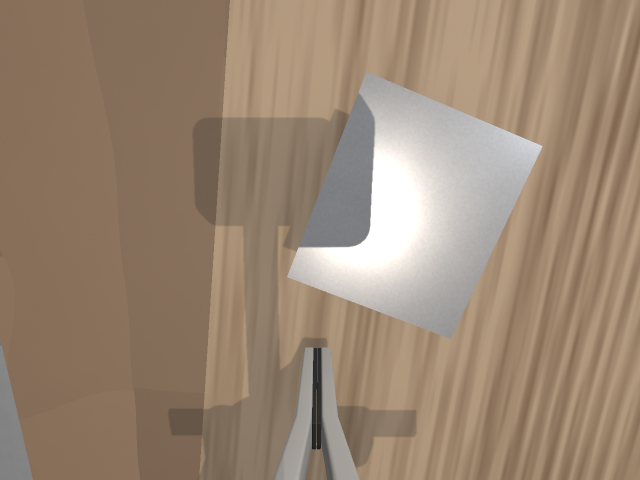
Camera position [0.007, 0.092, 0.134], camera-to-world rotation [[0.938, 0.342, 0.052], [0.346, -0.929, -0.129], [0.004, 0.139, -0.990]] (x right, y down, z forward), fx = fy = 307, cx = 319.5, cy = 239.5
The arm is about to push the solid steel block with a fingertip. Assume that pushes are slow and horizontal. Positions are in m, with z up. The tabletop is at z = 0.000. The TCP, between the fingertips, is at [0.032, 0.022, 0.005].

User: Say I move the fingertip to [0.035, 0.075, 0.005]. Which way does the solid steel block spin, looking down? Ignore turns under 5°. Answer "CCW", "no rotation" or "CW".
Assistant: no rotation

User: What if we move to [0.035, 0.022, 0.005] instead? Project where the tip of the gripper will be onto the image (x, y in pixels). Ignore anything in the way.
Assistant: [323, 363]
